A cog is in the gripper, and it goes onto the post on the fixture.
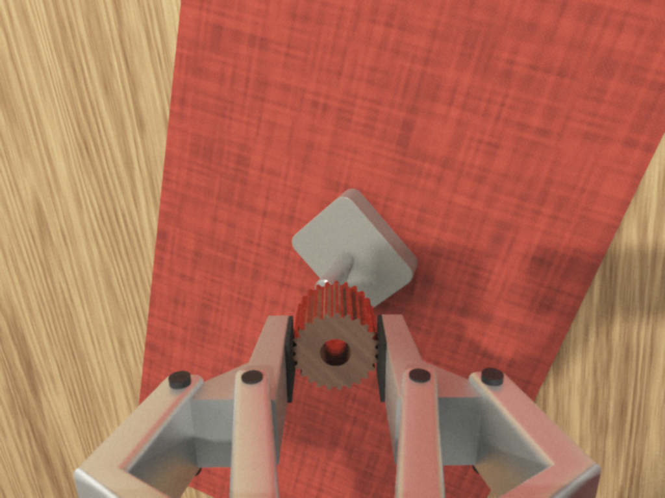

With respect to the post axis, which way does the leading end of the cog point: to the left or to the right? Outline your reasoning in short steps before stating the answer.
Leading end at (335, 316)
20 mm back along its center line: (335, 352)
If it were straight, that would be at (313, 350)
The difference has a component of 21.2 px to the right
At about 3.68 px/mm, that's 21.2 / 3.68 = 5.8 mm
Its back end leans asin(5.8 / 20) = 17° that way, so its leading end points to the left
Answer: Left
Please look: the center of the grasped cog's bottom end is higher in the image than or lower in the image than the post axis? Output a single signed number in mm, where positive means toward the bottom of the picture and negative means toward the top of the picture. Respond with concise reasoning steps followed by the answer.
Leading end at (335, 316), post at (323, 289)
Gap along the axis ≈ 47.7 mm
Pushed straight on, it lands at (371, 259)
Its miss has a component of 35.6 px toward the top of the picture
Scale that way ≈ 2.39 px/mm
Offset = 35.6 / 2.39 = 14.9 mm
Answer: -14.9
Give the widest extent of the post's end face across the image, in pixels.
16 px
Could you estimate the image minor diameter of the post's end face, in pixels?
14 px
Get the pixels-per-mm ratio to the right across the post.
2.4
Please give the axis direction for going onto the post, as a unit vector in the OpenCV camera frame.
[0.29, -0.34, 0.90]
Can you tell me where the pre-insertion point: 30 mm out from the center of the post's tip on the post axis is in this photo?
(297, 324)
